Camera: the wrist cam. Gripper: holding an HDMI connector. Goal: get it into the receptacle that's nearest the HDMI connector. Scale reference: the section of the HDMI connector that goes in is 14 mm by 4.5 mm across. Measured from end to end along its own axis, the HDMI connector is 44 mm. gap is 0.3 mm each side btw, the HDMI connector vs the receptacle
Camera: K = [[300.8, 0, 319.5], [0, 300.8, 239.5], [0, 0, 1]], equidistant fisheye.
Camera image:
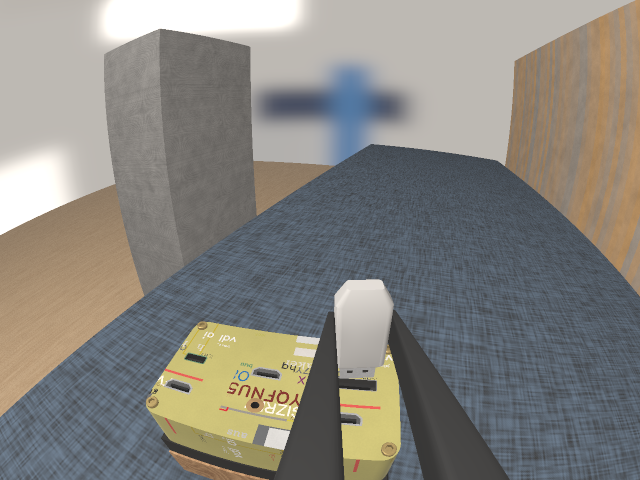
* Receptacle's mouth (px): [344, 418]
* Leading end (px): [356, 374]
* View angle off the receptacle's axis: 31°
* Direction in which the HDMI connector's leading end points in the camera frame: [0.00, 0.92, 0.38]
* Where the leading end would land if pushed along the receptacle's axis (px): [350, 411]
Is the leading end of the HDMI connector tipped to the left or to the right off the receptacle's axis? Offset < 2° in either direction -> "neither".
neither
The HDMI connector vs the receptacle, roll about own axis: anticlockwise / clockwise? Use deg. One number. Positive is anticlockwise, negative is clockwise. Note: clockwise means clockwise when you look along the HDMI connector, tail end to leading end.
+8
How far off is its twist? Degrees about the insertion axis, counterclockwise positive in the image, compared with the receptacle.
+8
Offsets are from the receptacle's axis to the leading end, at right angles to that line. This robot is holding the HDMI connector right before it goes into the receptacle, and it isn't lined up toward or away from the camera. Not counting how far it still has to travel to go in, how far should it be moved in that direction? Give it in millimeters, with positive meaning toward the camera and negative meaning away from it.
+4.4 mm
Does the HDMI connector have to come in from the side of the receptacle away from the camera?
Yes
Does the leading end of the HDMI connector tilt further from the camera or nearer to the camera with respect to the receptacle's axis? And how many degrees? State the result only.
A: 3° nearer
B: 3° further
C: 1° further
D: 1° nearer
A
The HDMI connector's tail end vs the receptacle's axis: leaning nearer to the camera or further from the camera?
Further
